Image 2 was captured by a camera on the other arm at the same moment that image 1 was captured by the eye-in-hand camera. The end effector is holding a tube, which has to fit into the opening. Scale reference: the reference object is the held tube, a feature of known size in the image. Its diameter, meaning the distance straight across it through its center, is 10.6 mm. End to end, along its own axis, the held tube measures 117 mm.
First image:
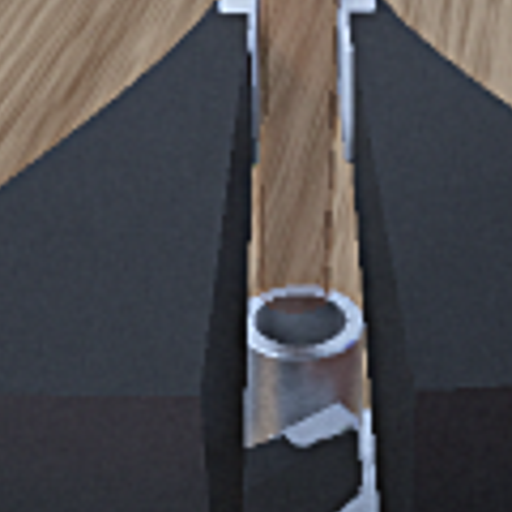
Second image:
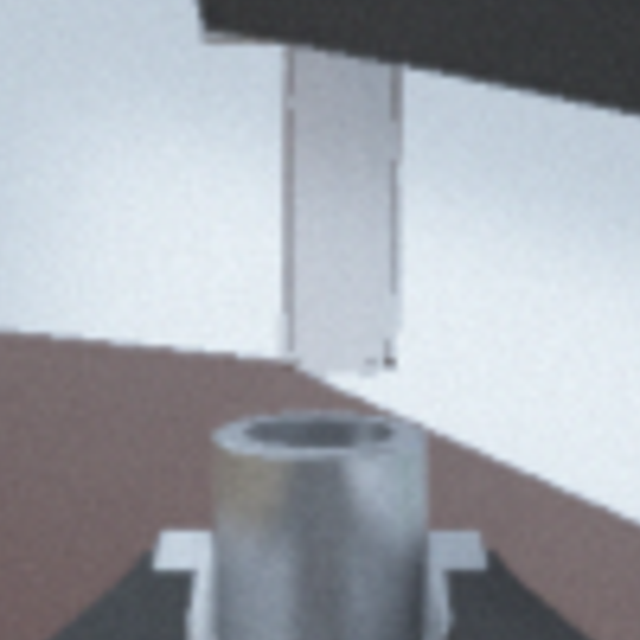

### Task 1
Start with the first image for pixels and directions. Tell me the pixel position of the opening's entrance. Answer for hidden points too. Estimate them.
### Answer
(300, 319)

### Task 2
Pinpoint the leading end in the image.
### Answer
(293, 293)

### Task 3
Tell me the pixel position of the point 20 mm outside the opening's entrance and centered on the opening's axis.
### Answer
(300, 205)

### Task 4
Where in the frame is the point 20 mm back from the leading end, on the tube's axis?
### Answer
(296, 173)

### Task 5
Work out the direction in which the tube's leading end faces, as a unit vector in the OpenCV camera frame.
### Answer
[-0.02, 0.95, 0.32]

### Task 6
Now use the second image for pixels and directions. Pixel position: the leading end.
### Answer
(338, 365)

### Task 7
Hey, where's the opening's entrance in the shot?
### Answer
(319, 432)

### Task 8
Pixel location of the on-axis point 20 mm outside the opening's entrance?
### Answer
(319, 214)

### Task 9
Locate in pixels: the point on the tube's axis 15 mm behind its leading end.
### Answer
(341, 198)

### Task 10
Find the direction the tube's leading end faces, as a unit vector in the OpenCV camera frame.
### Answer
[-0.01, 0.98, 0.19]

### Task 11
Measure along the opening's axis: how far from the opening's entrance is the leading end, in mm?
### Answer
6.6 mm

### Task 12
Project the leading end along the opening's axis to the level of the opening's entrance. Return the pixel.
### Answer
(338, 437)

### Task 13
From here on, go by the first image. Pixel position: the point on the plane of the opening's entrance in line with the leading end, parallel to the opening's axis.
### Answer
(294, 329)

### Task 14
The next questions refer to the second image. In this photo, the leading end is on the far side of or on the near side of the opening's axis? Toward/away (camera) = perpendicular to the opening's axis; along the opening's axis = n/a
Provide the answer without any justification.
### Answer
Near side

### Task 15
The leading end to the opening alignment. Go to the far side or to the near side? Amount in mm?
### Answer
Far side, 2.3 mm

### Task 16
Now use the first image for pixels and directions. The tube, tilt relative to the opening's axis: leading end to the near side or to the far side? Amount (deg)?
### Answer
0.0°
